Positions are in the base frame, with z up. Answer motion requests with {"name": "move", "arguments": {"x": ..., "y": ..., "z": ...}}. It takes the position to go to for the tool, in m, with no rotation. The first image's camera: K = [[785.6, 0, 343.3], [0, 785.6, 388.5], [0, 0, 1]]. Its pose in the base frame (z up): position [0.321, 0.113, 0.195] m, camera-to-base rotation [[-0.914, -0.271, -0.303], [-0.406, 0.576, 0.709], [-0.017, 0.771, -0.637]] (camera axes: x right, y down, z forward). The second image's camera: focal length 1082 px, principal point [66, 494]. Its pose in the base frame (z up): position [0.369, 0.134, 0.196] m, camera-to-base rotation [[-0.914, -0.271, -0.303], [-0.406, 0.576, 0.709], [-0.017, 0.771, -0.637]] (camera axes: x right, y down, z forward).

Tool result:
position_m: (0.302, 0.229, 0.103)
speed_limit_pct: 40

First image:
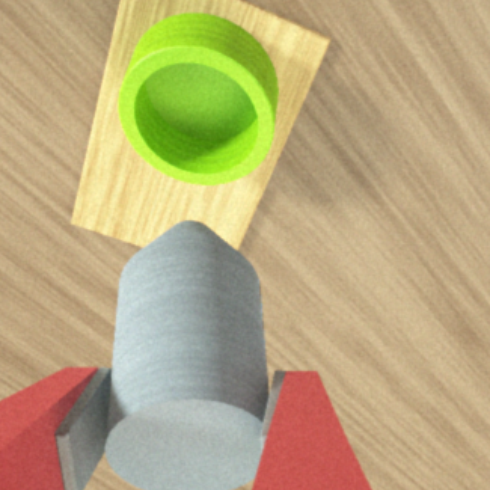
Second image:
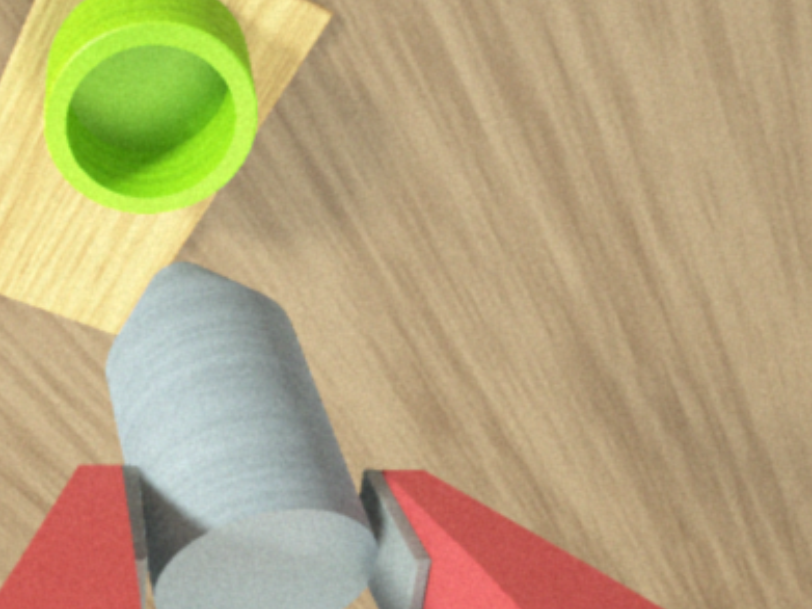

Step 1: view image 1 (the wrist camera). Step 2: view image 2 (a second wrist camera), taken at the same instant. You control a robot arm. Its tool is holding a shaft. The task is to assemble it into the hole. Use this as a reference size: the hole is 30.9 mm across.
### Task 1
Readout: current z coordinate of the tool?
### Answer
0.103
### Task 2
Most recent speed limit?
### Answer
40%
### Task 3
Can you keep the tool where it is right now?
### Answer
{"name": "move", "arguments": {"x": 0.302, "y": 0.229, "z": 0.103}}
